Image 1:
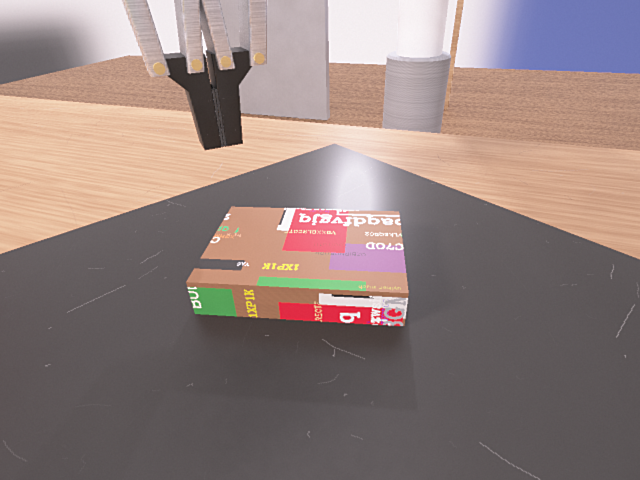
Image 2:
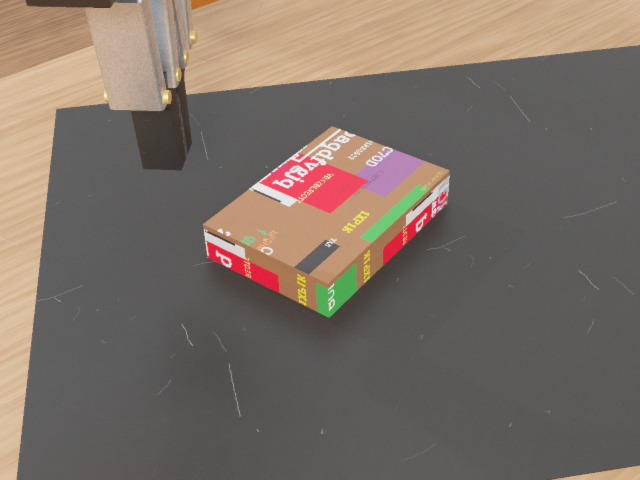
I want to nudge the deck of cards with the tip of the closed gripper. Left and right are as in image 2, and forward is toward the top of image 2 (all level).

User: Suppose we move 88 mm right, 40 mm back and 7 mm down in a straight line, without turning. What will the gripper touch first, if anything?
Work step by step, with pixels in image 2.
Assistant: Path of the gripper's tip: (167, 155) to (410, 230)
Height above the table: 48 mm to 41 mm
Nothing is in the way.
Answer: Nothing
